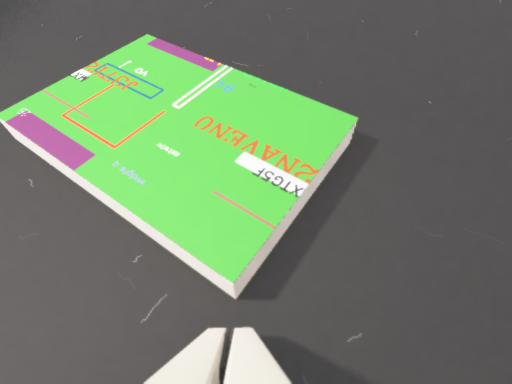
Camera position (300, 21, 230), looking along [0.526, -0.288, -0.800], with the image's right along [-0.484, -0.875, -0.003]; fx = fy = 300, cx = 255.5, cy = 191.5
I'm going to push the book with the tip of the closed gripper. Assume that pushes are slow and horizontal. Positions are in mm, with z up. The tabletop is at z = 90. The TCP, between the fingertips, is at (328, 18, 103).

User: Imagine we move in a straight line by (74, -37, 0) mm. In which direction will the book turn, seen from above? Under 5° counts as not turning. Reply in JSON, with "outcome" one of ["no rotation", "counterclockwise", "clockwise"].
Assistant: {"outcome": "counterclockwise"}
